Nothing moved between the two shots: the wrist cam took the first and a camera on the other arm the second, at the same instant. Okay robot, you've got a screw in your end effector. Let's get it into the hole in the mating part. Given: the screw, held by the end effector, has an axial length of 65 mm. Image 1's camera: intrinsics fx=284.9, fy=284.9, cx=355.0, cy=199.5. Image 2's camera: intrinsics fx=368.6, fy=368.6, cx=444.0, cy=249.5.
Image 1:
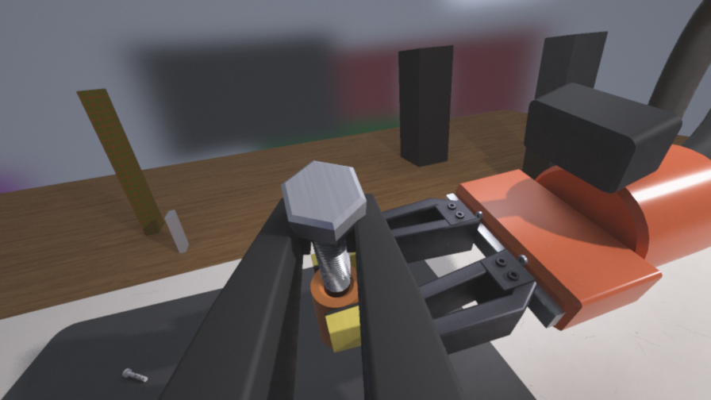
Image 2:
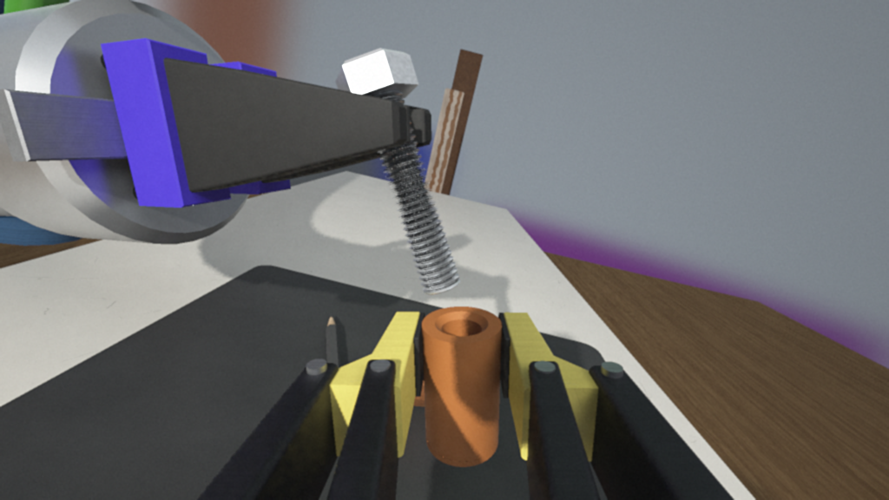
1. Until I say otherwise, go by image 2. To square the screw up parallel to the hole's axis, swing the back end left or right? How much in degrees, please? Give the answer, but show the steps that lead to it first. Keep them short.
Tip at [442, 287]
50 mm back along its center line: [389, 121]
If it were straight, that would be at [439, 110]
The difference has a component of 51.6 px left
At about 3.68 px/mm, that's 51.6 / 3.68 = 14.0 mm
Its back end leans asin(14.0 / 50) = 16° that way, so its tip points right
So: Right, 16 degrees
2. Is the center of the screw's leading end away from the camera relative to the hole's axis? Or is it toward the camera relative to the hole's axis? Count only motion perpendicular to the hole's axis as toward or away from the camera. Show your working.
Image 2: tip at [442, 287], hole at [461, 322]
Image 1: tip at [337, 278], hole at [336, 283]
Let g be the gap along the axis, d the offset away from image 2's camera, and s the offset to the right in image 2
s ≈ -5.7 mm
In image 2 it looks 10.6 mm out along the axis: 0.89 g + 0.45 d + 0.01 s = 10.6
In image 1 it looks 0.4 mm across the axis (right is positive): -0.98 d - 0.19 s = 0.4
Solving: g = 11.6 mm, d = 0.7 mm
So: Away
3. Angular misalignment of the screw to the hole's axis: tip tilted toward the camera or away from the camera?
Toward
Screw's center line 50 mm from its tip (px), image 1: [327, 221]
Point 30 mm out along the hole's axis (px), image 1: [332, 239]
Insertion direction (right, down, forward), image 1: [0.02, 0.77, 0.63]
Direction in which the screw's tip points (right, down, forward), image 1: [0.00, 0.56, 0.83]
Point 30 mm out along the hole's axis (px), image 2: [461, 227]
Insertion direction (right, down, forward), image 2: [0.02, 0.96, 0.27]
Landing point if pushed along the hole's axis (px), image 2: [443, 322]
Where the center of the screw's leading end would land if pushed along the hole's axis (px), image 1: [338, 294]
